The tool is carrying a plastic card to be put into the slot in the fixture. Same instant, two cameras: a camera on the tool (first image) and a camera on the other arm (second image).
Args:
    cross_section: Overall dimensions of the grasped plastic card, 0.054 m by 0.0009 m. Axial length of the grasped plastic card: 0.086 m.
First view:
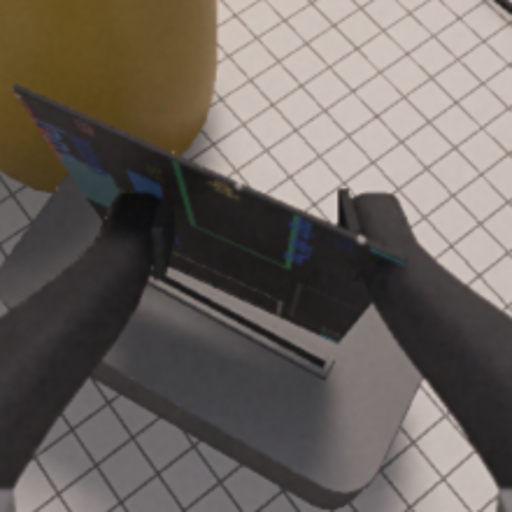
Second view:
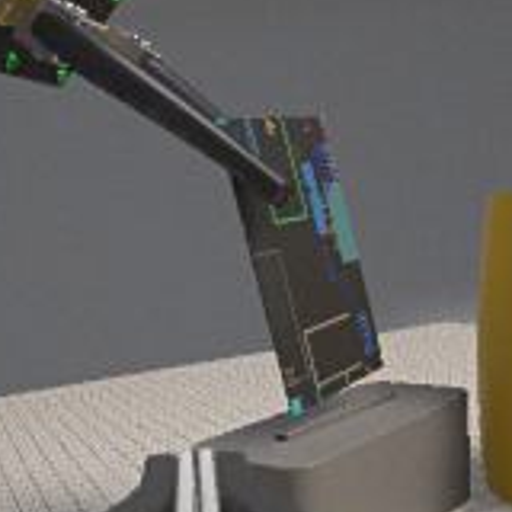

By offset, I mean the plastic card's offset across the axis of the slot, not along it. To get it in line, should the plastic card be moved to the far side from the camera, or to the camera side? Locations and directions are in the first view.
To the camera side, 1.1 mm.
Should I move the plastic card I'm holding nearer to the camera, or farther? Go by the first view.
I should move it nearer.
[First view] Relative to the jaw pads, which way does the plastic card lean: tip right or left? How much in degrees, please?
0 degrees
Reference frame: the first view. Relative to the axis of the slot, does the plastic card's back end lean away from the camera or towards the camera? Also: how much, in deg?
Towards, 9 degrees
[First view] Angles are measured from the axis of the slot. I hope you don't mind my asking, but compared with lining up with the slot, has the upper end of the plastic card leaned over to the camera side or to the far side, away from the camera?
Camera side
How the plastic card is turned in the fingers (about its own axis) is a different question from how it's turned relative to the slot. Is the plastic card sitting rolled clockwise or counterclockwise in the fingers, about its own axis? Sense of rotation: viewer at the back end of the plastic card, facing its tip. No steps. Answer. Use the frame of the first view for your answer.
Clockwise
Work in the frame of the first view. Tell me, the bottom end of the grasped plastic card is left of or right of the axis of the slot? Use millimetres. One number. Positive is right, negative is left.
+2.5
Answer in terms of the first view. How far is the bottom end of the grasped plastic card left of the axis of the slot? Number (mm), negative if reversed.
-2.5
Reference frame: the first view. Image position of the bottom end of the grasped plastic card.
(226, 291)
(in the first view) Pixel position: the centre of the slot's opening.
(217, 307)
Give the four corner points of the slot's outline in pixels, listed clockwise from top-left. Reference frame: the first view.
(120, 251), (324, 360), (320, 367), (116, 257)
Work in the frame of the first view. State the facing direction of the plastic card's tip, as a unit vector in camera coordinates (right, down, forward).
[0.00, 0.27, 0.96]
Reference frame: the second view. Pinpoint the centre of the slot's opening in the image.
(340, 410)
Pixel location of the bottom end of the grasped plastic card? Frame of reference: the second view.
(341, 389)
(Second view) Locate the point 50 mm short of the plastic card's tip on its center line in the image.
(302, 231)
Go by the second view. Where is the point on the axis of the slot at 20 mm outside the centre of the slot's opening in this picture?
(335, 347)
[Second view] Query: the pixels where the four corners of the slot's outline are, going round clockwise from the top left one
(282, 431), (384, 391), (389, 392), (287, 432)
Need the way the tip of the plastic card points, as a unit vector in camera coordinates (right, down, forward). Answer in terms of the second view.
[0.26, 0.96, 0.13]
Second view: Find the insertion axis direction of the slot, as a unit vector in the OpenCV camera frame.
[0.11, 0.98, 0.19]
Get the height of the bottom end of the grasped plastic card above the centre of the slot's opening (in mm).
7.1 mm
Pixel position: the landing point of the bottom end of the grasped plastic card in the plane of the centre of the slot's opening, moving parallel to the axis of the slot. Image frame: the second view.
(343, 412)
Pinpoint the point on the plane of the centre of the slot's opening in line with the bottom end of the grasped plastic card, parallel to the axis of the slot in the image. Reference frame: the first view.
(227, 301)
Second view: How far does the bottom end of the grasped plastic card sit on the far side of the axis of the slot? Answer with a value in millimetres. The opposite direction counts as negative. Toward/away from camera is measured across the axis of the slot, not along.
-2.5
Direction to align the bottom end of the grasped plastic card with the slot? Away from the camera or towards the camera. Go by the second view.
Away
